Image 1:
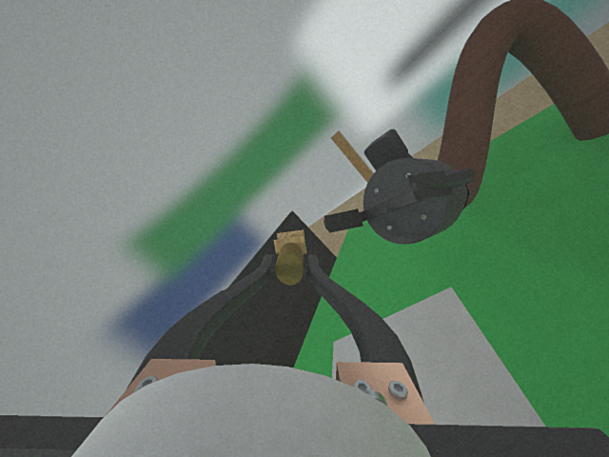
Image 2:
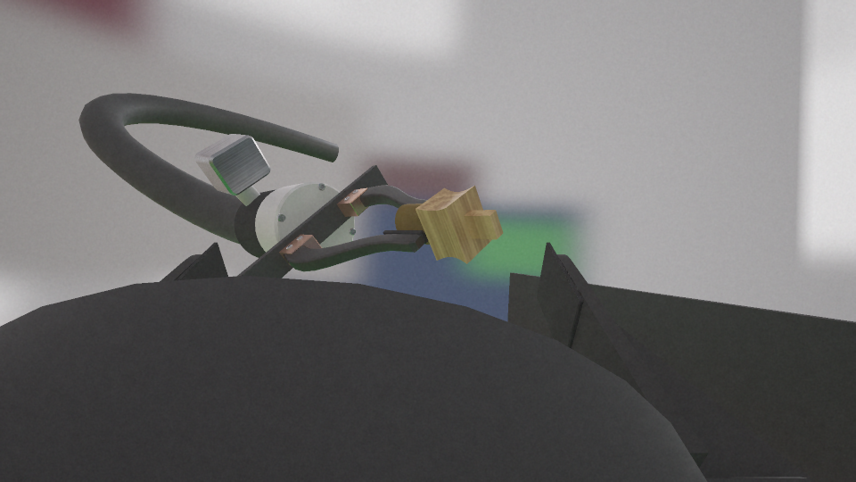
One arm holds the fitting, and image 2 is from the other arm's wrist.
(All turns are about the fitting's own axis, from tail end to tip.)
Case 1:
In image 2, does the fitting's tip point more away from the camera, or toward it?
toward

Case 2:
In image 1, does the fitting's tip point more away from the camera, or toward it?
away

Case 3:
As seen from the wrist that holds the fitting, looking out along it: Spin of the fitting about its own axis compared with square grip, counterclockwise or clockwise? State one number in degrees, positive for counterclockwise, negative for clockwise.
8
